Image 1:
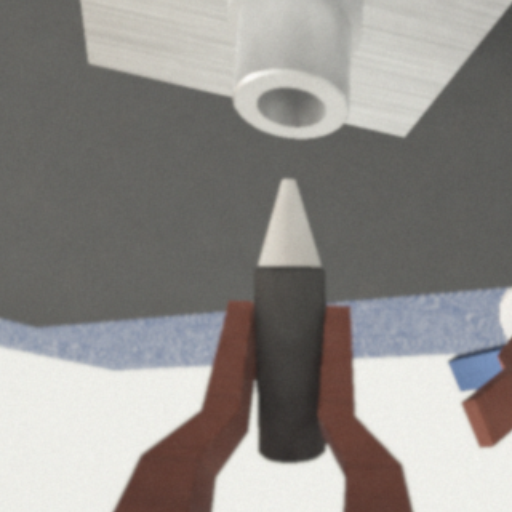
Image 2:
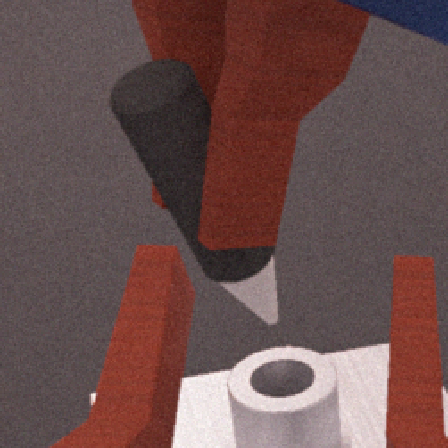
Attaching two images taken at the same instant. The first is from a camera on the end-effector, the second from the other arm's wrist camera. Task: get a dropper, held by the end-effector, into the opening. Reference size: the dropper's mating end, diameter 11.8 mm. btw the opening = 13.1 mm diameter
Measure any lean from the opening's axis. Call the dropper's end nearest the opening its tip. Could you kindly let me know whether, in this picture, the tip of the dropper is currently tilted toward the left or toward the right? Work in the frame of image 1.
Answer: The tip is tilted toward the left.
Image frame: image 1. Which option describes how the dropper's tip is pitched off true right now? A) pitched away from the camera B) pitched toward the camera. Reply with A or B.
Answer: B
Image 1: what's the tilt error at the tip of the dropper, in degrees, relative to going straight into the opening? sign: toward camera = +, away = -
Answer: +18°
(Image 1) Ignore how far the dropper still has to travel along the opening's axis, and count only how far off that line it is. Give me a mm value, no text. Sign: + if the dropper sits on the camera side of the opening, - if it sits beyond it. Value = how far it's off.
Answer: -0.8
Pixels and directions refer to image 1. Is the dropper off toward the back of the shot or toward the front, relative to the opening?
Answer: Toward the back
